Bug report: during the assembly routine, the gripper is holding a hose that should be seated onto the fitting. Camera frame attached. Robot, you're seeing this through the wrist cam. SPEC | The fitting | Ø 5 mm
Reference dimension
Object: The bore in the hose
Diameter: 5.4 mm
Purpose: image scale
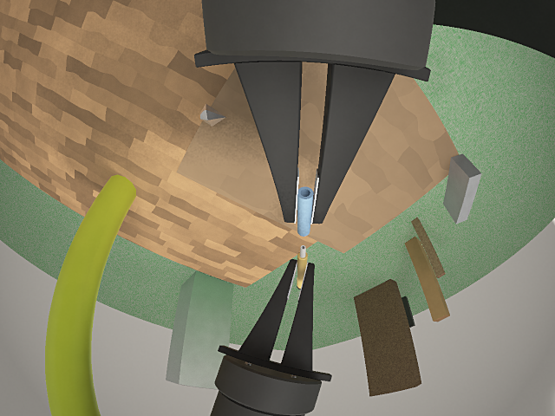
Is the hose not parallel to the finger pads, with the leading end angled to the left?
No
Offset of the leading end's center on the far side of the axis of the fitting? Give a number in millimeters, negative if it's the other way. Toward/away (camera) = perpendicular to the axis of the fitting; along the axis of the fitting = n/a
1.4
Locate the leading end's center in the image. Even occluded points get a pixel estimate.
(303, 231)
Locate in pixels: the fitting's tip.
(303, 247)
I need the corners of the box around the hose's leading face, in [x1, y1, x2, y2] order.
[297, 225, 309, 236]
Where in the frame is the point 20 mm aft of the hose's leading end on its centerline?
(304, 215)
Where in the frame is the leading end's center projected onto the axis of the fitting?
(303, 232)
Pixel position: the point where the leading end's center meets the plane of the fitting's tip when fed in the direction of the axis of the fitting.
(302, 245)
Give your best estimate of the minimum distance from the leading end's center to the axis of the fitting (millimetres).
1.5
